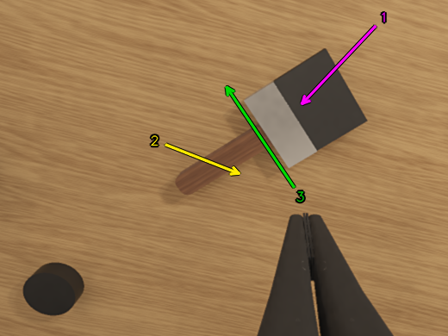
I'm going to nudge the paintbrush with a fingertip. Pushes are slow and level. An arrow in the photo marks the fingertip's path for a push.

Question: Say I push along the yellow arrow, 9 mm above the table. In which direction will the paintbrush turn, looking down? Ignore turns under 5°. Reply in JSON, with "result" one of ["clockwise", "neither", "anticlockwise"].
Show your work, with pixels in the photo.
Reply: The push goes from [166, 144] to [238, 173].
In the photo, it goes mostly right.
The center of mass is at [279, 125].
The push's line passes below the center of mass.
Pushing right, below the center of mass, turns it counterclockwise.
Answer: {"result": "anticlockwise"}
